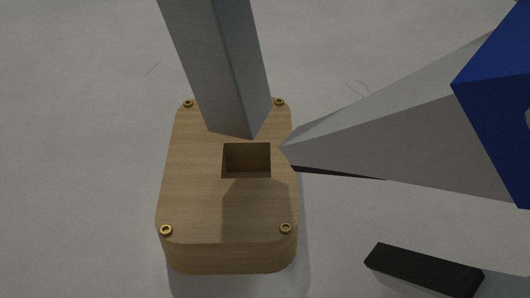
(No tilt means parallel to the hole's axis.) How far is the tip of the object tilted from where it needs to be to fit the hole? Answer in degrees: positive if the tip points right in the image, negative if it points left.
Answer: +9.4°
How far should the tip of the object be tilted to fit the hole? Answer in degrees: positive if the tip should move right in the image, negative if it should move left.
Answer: -9.4°
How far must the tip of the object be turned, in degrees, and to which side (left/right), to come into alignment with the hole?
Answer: 9.4 degrees, left
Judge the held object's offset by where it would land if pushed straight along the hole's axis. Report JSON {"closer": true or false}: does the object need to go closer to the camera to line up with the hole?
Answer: {"closer": false}
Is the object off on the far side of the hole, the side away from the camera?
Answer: No
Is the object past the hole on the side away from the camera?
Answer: No
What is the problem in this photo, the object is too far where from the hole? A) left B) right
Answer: A
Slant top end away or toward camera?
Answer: away
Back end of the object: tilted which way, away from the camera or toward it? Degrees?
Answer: Toward the camera, 2.5°
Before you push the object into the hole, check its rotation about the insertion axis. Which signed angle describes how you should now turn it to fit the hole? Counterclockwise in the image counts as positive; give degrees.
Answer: +24.6°
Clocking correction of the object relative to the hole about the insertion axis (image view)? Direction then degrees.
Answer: CCW 24.6 deg
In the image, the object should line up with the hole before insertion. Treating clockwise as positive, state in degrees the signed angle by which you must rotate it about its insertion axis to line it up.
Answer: -24.6°
